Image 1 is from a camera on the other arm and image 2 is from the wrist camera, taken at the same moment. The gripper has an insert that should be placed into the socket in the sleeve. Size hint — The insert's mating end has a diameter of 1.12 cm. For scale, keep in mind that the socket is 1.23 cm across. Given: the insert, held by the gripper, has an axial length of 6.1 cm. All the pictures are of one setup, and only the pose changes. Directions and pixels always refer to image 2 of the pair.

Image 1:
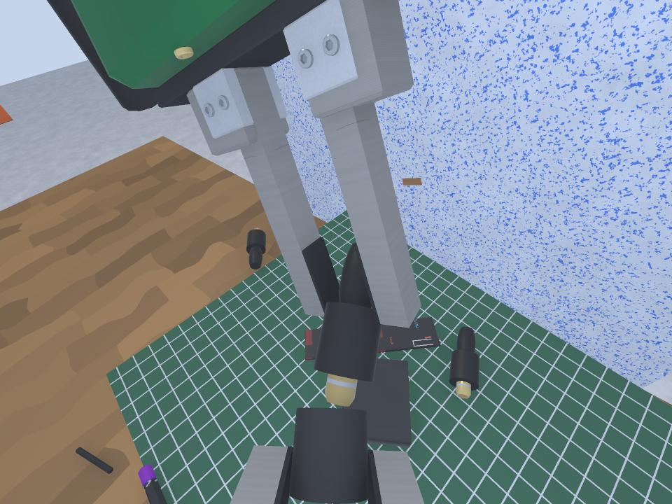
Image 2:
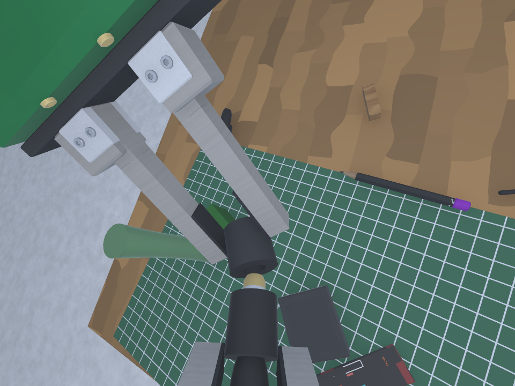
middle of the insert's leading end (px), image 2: [254, 276]
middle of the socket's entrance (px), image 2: [254, 269]
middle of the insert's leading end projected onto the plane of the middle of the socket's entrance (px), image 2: [253, 271]
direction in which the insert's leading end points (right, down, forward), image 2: [0.04, -0.75, 0.66]

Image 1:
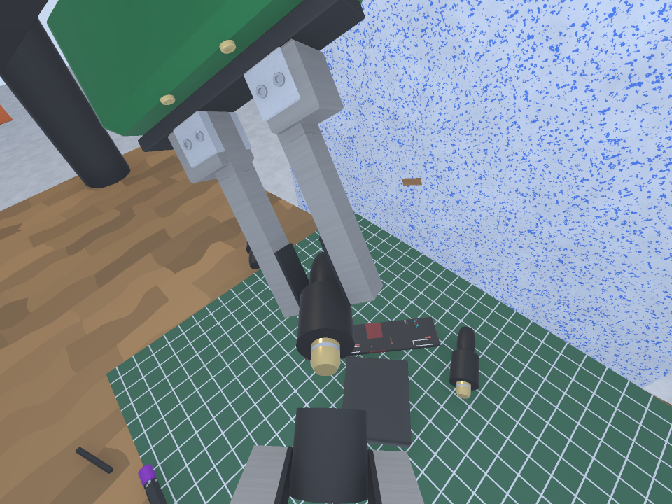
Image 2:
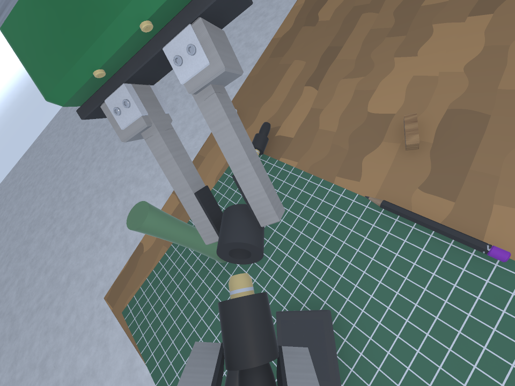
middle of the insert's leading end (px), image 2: [239, 275]
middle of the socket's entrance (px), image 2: [240, 254]
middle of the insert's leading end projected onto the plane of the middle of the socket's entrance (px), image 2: [241, 250]
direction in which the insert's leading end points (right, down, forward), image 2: [-0.20, -0.89, 0.42]

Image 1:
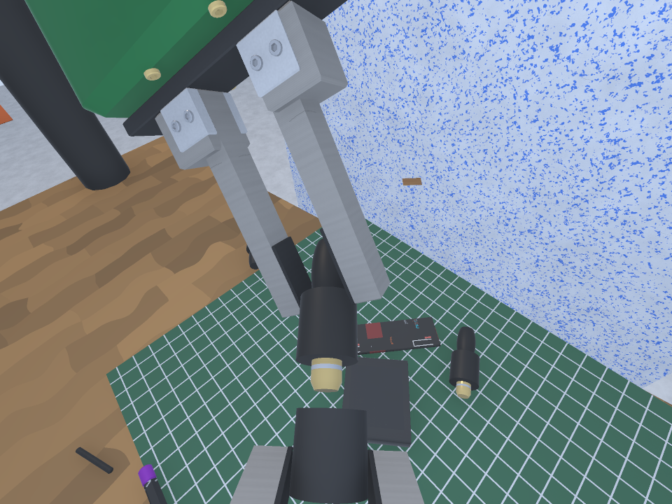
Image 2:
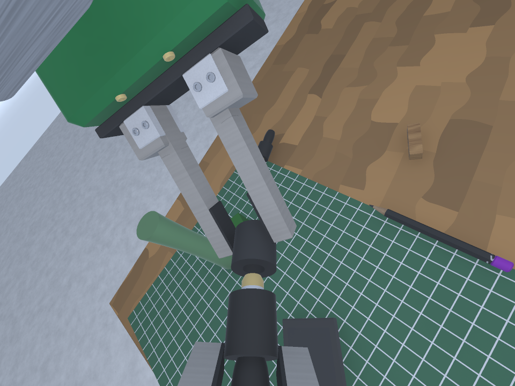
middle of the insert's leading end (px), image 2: [252, 276]
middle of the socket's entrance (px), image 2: [253, 269]
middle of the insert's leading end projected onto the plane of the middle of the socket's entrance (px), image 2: [253, 265]
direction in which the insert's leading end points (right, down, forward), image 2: [0.01, -0.76, 0.65]

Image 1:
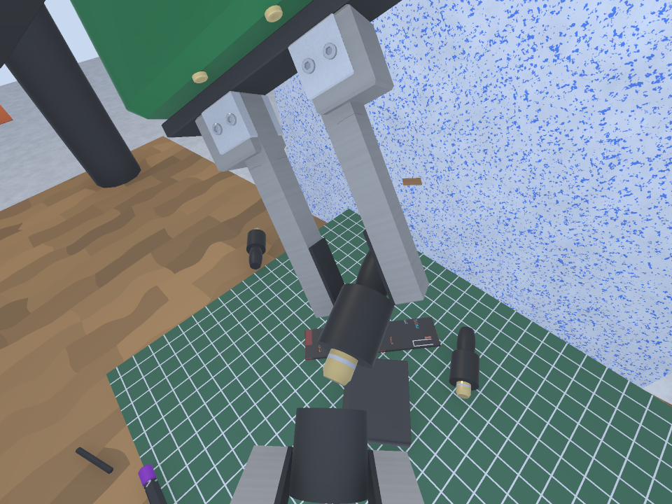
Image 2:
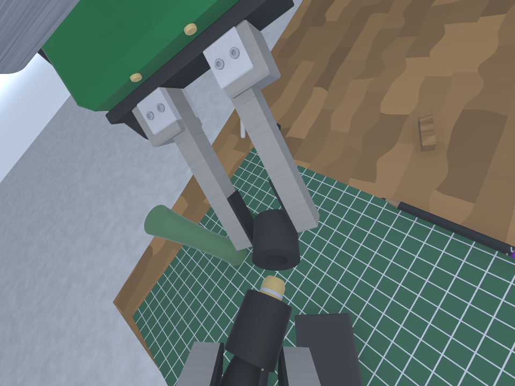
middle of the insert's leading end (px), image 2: [276, 279]
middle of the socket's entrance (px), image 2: [276, 260]
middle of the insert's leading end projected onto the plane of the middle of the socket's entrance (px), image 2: [275, 260]
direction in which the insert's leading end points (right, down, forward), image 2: [0.37, -0.79, 0.49]

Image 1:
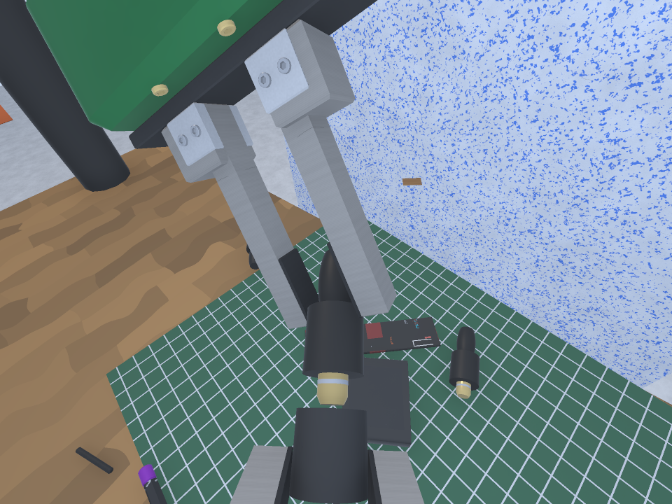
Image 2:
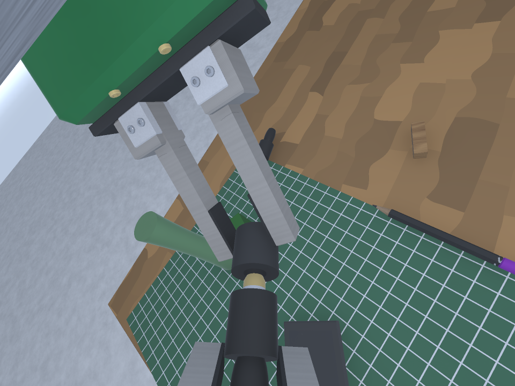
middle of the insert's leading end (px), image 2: [254, 276]
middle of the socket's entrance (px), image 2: [254, 273]
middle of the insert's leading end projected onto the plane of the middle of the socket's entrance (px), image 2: [254, 273]
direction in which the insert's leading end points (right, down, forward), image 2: [0.04, -0.75, 0.66]
